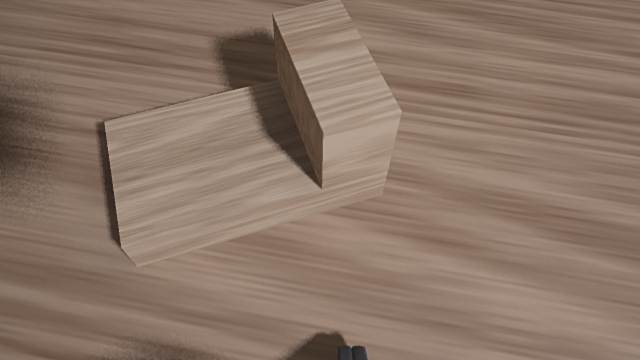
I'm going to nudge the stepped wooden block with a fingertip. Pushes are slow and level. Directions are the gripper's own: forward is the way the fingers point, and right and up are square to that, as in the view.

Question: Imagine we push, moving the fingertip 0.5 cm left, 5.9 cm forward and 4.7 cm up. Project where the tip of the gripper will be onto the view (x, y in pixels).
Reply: (331, 148)

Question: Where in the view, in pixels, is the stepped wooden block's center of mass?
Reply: (272, 137)

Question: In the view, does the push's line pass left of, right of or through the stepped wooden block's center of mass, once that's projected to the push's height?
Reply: Right of it

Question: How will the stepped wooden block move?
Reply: It slides, and turns counterclockwise by about 20° (seen from above).
